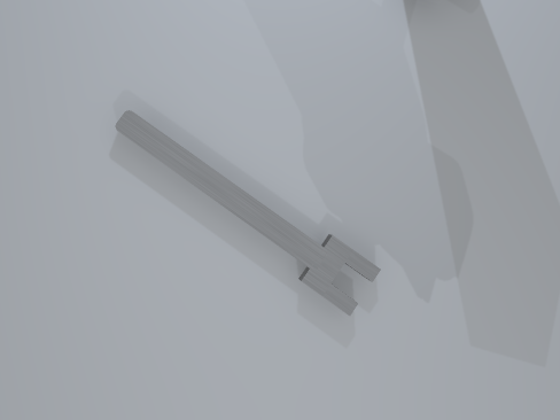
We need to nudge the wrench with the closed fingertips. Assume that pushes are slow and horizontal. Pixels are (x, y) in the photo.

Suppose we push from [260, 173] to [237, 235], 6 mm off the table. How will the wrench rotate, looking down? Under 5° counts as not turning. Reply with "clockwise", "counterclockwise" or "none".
counterclockwise
